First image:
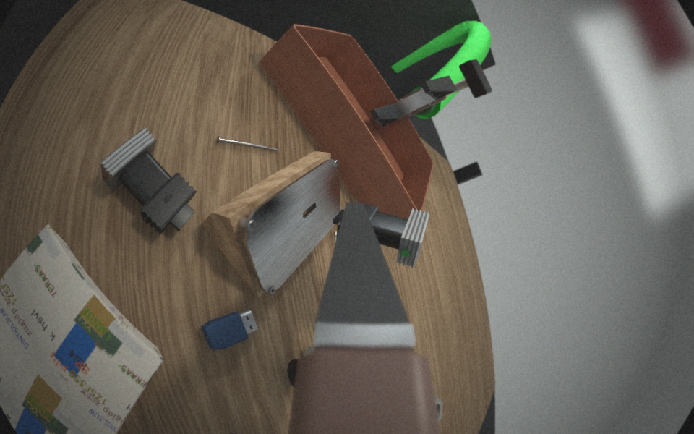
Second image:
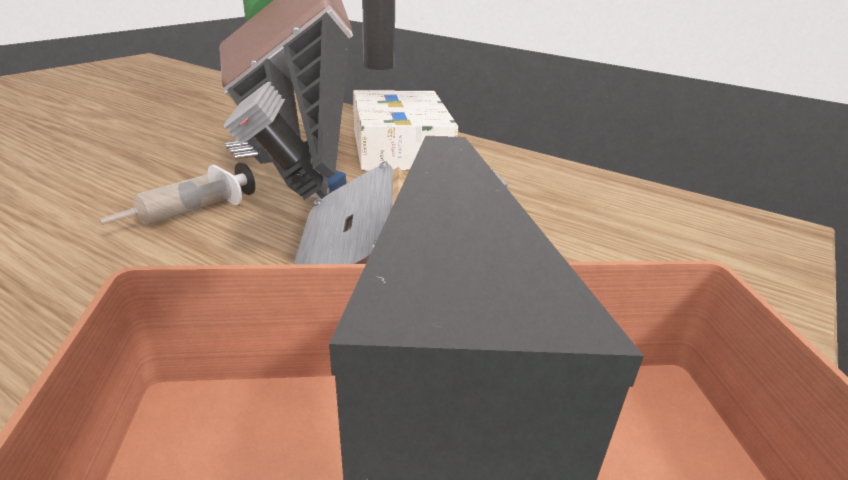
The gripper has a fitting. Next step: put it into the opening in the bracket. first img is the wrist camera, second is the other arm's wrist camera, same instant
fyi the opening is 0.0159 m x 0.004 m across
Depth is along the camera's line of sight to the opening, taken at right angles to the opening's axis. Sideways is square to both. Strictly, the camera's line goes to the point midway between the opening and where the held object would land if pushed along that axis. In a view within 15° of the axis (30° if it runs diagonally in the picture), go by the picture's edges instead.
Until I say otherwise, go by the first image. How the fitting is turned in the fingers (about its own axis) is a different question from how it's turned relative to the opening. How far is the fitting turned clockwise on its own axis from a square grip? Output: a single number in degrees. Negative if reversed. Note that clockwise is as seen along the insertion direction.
0
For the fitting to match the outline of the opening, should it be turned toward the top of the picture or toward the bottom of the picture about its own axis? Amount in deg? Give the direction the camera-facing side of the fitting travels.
0 degrees
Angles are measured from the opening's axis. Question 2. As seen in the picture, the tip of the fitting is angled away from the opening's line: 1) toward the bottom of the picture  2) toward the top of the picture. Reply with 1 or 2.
2
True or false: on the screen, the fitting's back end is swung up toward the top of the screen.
False
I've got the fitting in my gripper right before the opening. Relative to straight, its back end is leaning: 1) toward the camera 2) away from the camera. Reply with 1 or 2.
2
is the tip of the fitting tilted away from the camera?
no
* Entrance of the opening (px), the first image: (309, 210)
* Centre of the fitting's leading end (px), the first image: (337, 216)
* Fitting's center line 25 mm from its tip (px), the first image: (373, 225)
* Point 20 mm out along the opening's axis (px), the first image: (335, 216)
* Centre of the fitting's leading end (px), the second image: (325, 191)
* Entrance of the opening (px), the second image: (348, 223)
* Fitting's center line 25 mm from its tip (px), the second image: (292, 154)
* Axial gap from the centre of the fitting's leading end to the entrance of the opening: 21.7 mm
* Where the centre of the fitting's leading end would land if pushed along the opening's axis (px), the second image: (348, 222)
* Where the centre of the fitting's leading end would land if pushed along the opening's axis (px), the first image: (309, 209)
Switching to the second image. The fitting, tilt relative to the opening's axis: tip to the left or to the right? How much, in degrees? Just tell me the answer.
4 degrees right
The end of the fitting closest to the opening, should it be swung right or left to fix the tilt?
It should be swung left.
